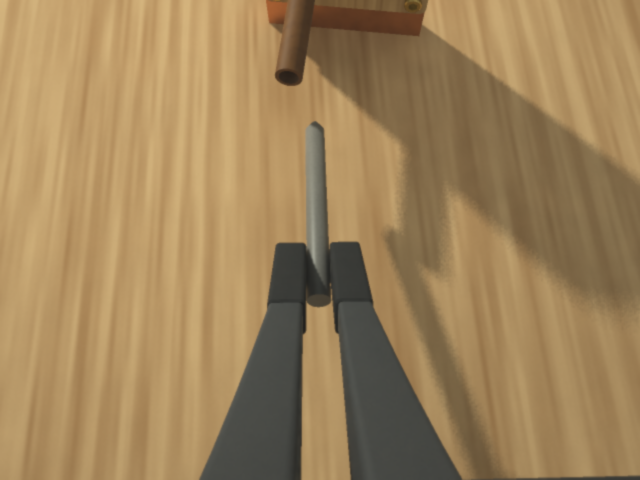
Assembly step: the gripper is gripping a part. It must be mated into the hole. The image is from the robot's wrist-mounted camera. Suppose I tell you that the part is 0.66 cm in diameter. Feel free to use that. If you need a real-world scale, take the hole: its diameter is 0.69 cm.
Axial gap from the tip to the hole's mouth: 8.6 mm
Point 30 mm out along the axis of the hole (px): (275, 156)
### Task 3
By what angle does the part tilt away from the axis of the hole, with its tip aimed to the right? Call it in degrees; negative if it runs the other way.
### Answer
-6
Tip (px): (314, 123)
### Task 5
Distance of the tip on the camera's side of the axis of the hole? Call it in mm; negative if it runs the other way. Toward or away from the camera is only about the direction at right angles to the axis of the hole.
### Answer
-11.8
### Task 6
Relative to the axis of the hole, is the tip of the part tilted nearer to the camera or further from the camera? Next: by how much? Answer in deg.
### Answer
19 deg further
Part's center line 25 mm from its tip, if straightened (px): (305, 187)
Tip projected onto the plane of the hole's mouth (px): (317, 102)
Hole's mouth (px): (288, 77)
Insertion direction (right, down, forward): [0.12, -0.93, 0.34]
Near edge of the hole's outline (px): (289, 71)
